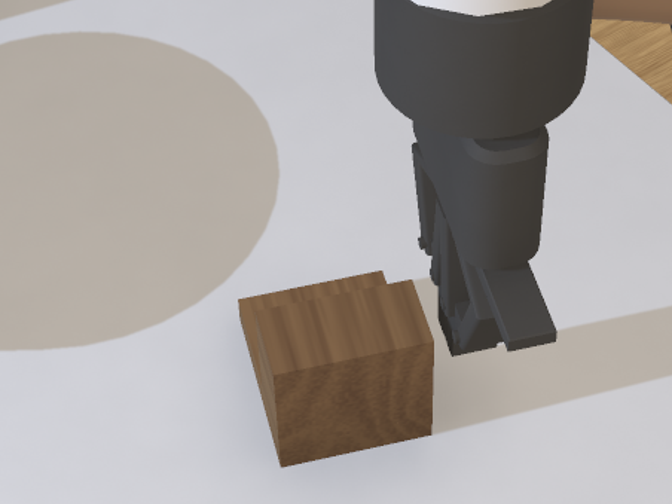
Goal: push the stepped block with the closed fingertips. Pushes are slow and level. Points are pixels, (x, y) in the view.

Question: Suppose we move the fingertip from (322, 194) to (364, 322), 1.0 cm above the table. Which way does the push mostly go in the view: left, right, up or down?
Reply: down

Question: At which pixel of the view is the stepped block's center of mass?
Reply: (340, 365)

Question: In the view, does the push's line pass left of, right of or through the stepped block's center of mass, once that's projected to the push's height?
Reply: Right of it

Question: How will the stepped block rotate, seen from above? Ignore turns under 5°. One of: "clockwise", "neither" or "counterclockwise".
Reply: clockwise
